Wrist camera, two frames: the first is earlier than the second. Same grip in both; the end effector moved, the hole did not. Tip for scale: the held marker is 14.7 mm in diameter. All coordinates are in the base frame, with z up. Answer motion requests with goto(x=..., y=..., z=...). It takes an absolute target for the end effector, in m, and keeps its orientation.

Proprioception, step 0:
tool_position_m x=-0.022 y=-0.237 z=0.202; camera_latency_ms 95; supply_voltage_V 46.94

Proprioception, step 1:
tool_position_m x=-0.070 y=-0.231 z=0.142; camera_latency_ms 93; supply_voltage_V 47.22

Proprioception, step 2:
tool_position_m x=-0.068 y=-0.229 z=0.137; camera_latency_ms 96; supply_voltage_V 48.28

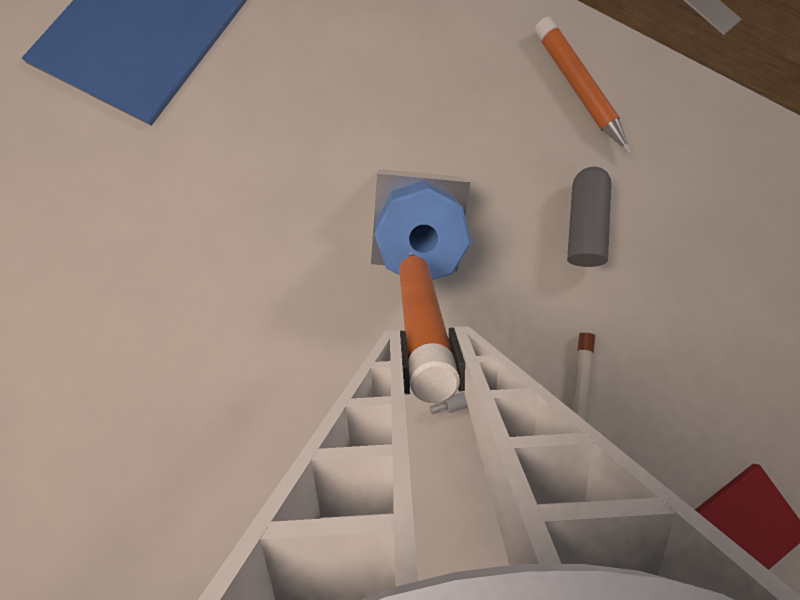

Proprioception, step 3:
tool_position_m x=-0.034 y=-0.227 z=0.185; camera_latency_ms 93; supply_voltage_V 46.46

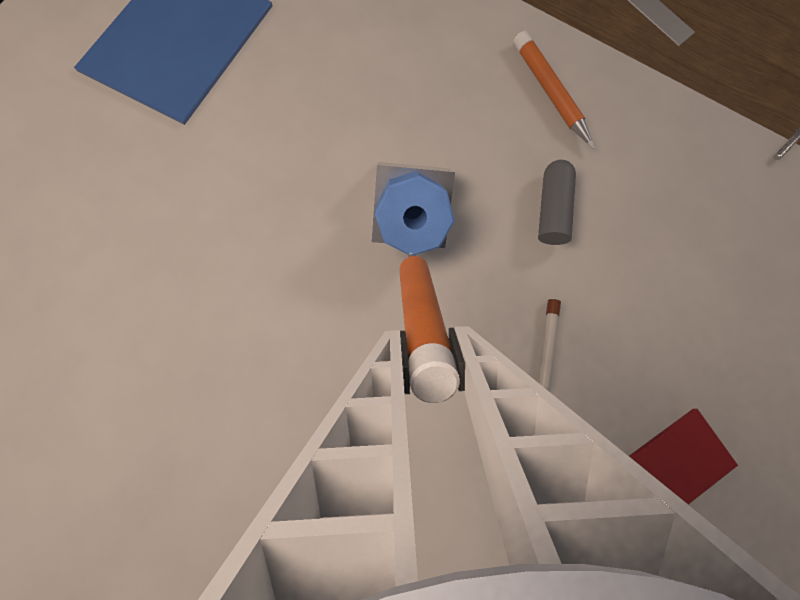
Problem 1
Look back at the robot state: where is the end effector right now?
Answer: x=-0.034 y=-0.227 z=0.185
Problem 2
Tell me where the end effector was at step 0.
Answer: x=-0.022 y=-0.237 z=0.202
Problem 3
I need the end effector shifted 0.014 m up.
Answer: goto(x=-0.034, y=-0.227, z=0.199)
